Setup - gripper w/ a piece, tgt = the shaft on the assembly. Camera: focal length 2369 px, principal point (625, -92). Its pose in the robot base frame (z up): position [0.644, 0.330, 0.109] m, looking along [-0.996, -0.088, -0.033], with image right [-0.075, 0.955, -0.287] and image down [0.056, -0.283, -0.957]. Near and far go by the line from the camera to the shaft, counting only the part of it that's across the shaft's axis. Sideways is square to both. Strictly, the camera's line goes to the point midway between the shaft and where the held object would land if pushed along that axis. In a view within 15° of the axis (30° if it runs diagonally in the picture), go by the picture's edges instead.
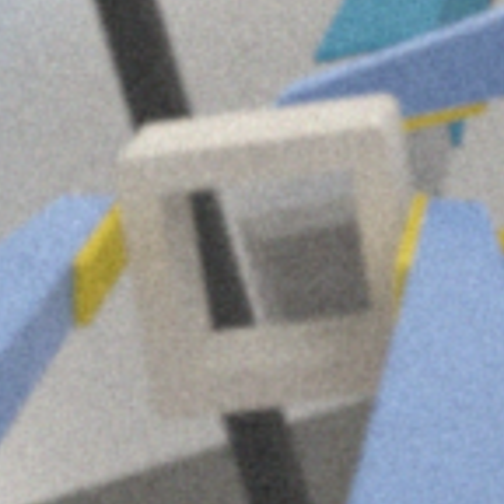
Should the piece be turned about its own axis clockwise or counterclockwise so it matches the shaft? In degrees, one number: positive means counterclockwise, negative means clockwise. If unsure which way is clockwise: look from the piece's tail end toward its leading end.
5

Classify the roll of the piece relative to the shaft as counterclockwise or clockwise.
clockwise

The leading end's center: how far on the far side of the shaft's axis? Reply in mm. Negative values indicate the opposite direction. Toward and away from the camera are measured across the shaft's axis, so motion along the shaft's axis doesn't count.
-2.8

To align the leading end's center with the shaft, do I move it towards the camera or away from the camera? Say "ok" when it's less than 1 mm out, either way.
away

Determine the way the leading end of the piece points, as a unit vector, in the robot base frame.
[-0.99, -0.06, 0.12]

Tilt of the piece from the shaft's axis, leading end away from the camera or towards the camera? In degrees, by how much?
0°

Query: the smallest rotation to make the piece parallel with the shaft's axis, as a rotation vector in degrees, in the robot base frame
[0, 0, 0]

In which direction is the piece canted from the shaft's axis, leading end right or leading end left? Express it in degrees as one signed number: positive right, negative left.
0

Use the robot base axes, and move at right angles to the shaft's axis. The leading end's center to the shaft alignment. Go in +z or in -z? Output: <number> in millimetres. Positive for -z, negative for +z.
4.7

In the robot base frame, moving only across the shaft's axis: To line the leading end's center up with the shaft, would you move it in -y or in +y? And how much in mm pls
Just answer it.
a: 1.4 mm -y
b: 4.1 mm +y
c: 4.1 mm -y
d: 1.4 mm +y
d

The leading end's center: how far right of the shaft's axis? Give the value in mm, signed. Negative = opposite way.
-4.0

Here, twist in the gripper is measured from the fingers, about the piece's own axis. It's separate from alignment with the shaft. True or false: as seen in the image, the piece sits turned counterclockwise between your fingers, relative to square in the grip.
True

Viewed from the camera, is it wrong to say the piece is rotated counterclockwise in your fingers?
No
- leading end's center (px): (286, 234)
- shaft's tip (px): (323, 279)
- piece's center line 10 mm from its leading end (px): (270, 272)
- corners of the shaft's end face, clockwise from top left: (261, 241), (361, 220), (384, 316), (285, 337)
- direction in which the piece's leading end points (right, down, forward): [-0.02, -0.15, 0.99]
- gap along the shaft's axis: 1.1 mm
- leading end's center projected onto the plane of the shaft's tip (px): (288, 230)
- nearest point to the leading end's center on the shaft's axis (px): (321, 283)
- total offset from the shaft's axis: 4.9 mm
